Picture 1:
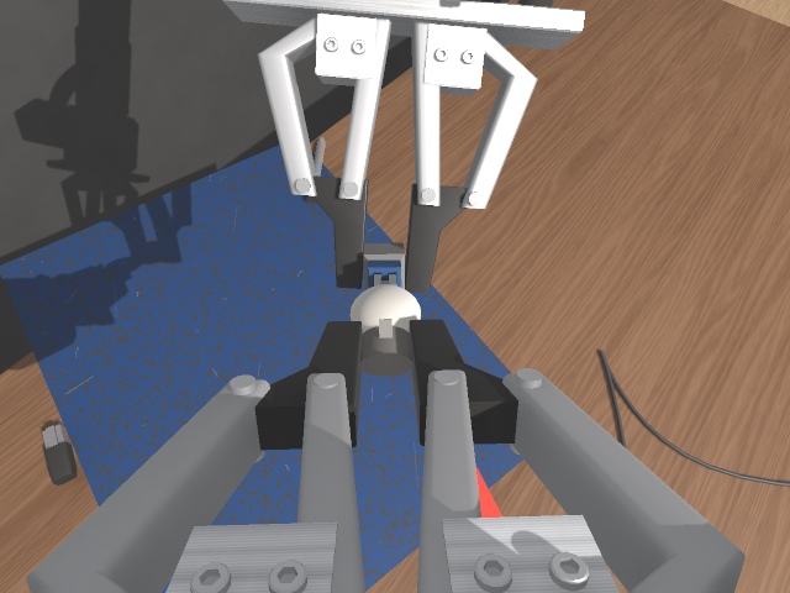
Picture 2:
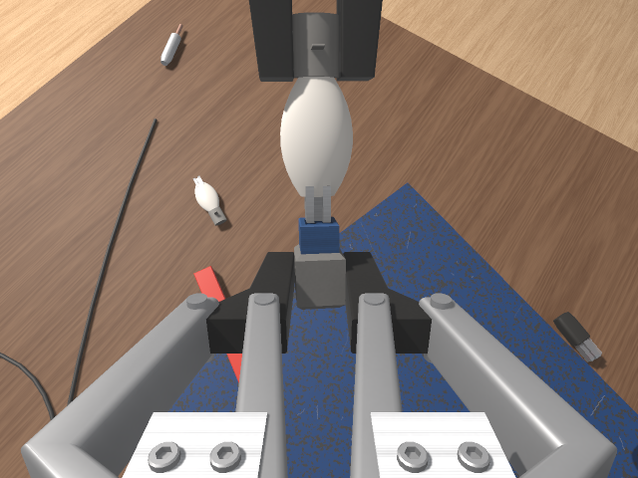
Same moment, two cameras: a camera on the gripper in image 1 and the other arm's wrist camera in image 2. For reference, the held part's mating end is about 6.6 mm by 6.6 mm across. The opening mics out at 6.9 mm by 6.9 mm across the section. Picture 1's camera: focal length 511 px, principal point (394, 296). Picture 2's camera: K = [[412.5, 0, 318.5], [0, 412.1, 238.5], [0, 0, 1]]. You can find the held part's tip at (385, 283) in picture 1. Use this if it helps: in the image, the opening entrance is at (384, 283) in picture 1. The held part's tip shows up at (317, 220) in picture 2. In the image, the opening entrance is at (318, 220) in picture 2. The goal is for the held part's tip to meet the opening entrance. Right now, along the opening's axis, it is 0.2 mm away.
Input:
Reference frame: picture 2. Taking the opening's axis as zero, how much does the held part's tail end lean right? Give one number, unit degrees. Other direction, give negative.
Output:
0

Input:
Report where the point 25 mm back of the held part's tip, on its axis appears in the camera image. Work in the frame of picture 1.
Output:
(385, 316)

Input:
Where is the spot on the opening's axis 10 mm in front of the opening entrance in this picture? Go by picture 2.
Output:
(317, 184)

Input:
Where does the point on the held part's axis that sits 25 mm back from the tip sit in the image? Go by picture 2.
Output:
(316, 126)

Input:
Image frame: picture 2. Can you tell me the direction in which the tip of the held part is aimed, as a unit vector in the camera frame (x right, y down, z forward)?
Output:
[0.01, 0.97, 0.26]

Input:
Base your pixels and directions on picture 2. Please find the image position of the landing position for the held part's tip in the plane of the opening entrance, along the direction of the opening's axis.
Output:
(317, 220)

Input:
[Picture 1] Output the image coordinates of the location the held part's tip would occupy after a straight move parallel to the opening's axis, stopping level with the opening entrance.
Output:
(385, 283)
